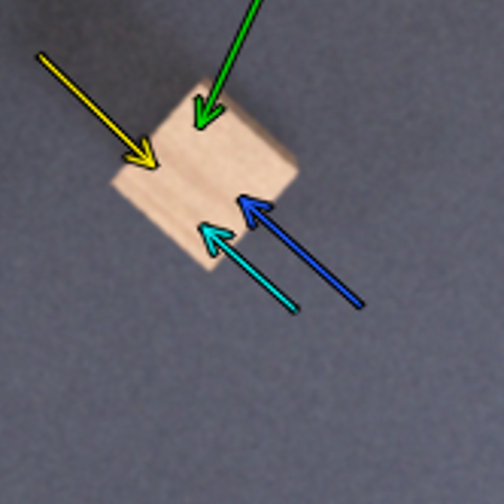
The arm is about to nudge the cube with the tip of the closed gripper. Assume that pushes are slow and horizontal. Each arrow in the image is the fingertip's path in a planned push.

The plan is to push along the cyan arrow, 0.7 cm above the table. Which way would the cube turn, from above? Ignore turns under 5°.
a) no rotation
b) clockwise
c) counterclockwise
b
